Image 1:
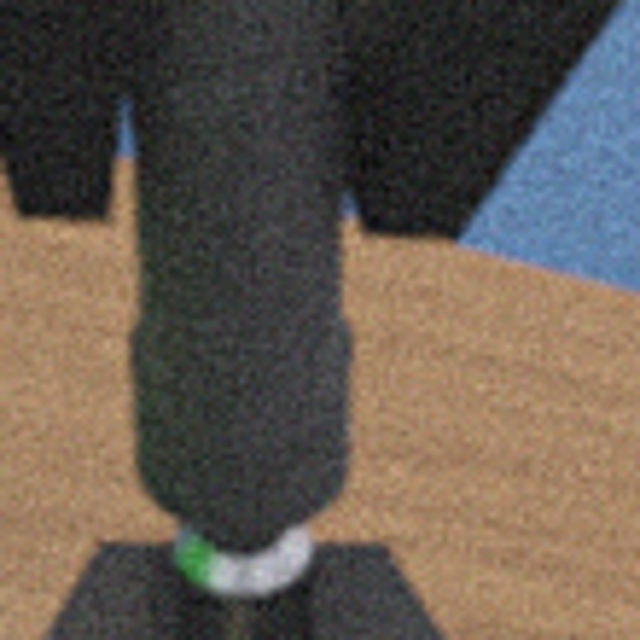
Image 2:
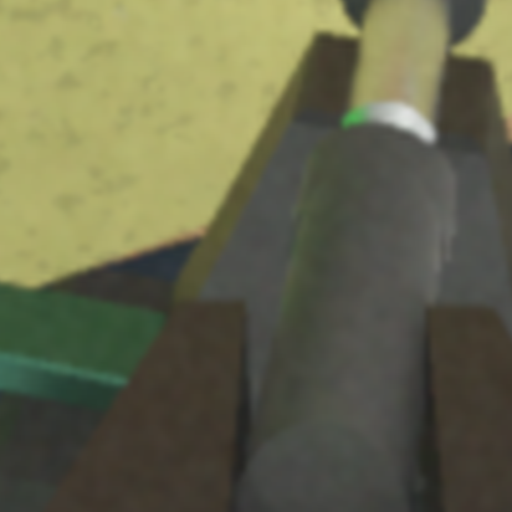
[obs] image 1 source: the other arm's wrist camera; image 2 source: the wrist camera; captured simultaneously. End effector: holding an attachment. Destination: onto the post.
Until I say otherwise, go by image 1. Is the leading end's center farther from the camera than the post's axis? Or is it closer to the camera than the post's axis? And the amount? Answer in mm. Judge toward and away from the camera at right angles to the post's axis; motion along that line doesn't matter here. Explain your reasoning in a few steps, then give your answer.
Image 1: leading end at [241, 463], post at [241, 524]
Image 2: leading end at [380, 180], post at [385, 149]
Let g be the gap along the axis, d the offset away from image 1's camera, and s the offset to the right in image 1
s ≈ 0.1 mm
In image 1 it looks 3.8 mm out along the axis: 0.73 g + 0.68 d = 3.8
In image 2 it looks 3.0 mm out along the axis: 0.61 g - 0.79 d - 0.02 s = 3.0
Solving: g = 5.1 mm, d = 0.1 mm
Final answer: farther, 0.1 mm
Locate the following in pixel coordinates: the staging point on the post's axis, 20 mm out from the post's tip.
[238, 276]
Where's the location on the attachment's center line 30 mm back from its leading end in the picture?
[236, 57]
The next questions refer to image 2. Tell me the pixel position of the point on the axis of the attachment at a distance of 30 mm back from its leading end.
[337, 430]
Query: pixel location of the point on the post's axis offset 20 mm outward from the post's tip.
[360, 291]
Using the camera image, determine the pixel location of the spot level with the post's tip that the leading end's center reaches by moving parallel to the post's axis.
[386, 147]
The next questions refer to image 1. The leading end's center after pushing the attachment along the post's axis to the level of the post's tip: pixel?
[242, 522]
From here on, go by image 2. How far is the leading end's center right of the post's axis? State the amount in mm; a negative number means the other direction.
0.1
